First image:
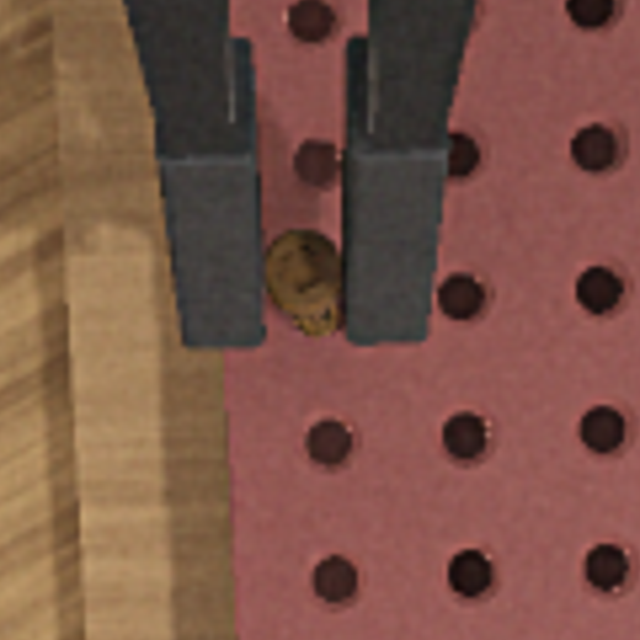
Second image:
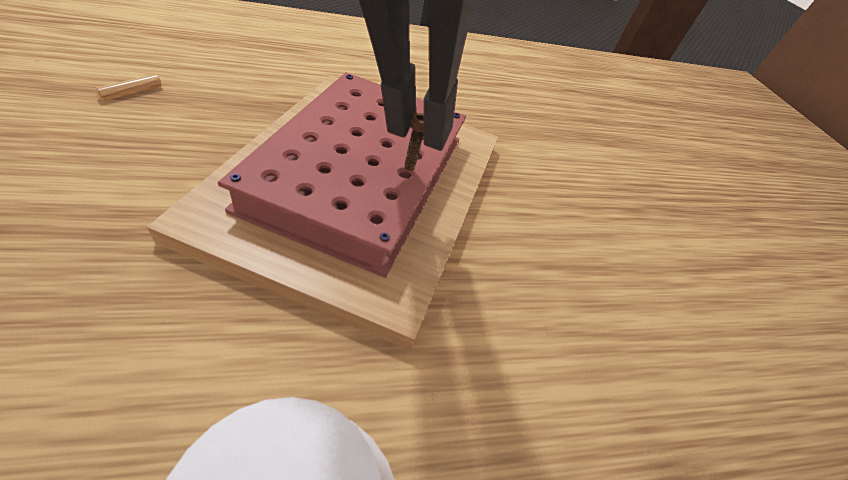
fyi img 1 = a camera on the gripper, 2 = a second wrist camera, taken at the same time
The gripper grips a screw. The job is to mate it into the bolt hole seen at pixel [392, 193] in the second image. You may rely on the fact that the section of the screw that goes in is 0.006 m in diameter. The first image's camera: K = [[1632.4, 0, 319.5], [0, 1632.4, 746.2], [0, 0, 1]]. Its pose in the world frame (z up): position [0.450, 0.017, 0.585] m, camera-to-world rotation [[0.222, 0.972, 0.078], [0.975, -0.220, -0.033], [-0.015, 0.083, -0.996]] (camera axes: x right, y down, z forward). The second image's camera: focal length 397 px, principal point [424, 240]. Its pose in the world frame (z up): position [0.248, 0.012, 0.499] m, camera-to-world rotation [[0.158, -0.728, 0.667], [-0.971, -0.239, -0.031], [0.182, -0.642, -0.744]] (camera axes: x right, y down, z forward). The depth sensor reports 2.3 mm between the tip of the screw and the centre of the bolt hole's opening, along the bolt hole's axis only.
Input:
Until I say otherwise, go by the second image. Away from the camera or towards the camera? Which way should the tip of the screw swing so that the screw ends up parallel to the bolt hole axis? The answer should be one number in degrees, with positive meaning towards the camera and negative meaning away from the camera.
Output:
0

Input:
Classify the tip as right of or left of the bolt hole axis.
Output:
Right

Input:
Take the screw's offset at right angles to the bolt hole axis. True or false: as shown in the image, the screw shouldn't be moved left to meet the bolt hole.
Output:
False

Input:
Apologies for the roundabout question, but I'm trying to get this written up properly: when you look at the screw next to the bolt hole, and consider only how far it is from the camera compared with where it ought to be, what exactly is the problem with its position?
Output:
It's too far from the camera

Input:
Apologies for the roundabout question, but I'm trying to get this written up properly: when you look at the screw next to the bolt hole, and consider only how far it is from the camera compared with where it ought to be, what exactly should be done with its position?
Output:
Move it closer to the camera

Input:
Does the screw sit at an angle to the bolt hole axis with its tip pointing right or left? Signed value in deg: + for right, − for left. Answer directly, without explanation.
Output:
-2

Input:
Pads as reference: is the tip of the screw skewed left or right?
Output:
Left
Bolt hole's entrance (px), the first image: [316, 158]
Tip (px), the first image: [316, 315]
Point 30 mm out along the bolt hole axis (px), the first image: [312, 84]
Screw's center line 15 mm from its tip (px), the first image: [309, 294]
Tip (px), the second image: [409, 167]
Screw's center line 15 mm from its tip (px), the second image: [415, 144]
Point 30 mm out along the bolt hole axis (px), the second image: [400, 143]
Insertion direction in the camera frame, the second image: [-0.18, 0.64, 0.74]
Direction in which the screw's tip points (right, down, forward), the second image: [-0.22, 0.63, 0.74]
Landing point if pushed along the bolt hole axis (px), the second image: [408, 170]
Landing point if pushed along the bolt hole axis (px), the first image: [316, 318]

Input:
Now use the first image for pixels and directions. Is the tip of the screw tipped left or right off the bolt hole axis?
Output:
Right
